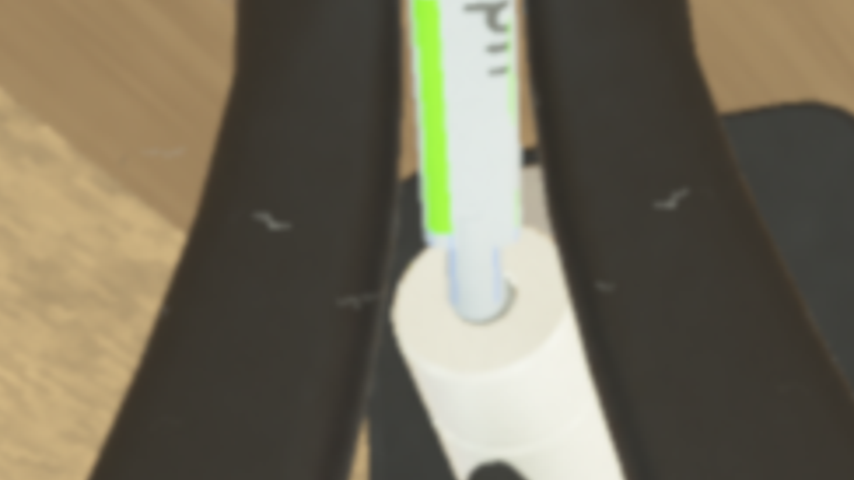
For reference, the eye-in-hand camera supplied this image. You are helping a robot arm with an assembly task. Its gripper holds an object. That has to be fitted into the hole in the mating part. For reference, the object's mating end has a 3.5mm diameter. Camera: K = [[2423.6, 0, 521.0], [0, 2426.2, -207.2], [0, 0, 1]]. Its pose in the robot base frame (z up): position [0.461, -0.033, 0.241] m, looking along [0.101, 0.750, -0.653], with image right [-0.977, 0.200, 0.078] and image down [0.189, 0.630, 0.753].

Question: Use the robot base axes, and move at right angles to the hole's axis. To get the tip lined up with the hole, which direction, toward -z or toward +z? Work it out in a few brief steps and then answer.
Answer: Move to the right ≈ 0.5 mm, along [-0.97, 0.03, -0.26]
Move further from the camera ≈ 4.0 mm, along [0.26, 0.11, -0.96]
z: 0.5 × -0.26 + 4.0 × -0.96 = -4.0 mm
Final answer: -z
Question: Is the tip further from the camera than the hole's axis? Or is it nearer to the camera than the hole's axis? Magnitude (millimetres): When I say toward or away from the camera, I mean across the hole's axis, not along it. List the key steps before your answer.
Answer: Tip at [476, 296], hole at [484, 296]
Gap along the axis ≈ 5.6 mm
Pushed straight in, it lands at [496, 349]
Its miss has a component of 53.2 px nearer to the camera
Scale that way ≈ 13.36 px/mm
Offset = 53.2 / 13.36 = 4.0 mm
Final answer: 4.0 mm nearer
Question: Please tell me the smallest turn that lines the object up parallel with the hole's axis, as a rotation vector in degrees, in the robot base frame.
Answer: [1, -1, 11]
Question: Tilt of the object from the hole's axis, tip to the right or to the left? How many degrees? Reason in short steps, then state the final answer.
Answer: Tip at [476, 296]
20 mm back along its center line: [465, 80]
If it were straight, that would be at [394, 85]
The difference has a component of 68.1 px to the right
At about 18.61 px/mm, that's 68.1 / 18.61 = 3.7 mm
Its rear end leans asin(3.7 / 20) = 11° that way, so its tip points to the left
Final answer: 11° left
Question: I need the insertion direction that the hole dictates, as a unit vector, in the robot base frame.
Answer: [0.00, 0.99, 0.11]
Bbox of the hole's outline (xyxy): [453, 269, 515, 324]
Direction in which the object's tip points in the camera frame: [0.01, 0.72, 0.69]
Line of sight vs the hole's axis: 37°
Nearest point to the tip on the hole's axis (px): [464, 244]
